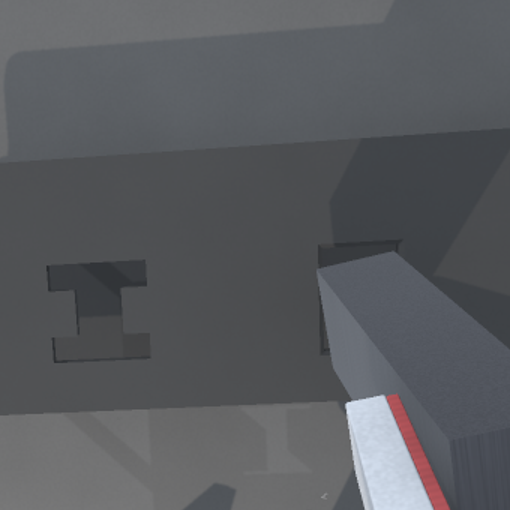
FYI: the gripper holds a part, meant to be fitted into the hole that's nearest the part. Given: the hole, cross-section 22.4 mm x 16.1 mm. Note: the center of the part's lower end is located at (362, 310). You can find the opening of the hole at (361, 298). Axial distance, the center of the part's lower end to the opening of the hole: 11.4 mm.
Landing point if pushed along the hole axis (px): (353, 304)
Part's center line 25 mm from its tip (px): (396, 352)
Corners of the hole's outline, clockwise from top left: (322, 248), (399, 244), (399, 347), (324, 351)

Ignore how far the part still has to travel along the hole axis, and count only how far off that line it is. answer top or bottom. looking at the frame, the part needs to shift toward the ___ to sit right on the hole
top

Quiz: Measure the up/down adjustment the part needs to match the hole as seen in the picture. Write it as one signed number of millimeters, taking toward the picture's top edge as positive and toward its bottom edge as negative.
+1.4 mm

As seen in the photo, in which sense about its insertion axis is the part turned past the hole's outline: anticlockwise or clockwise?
anticlockwise

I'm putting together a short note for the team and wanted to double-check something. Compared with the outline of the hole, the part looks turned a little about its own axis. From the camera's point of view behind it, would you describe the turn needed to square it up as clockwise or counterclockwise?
Clockwise
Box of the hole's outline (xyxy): [322, 244, 399, 351]

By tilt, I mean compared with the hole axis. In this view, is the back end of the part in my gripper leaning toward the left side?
No
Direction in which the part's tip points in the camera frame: [0.01, -0.37, 0.93]

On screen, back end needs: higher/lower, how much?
Higher, 11°
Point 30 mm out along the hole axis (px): (391, 314)
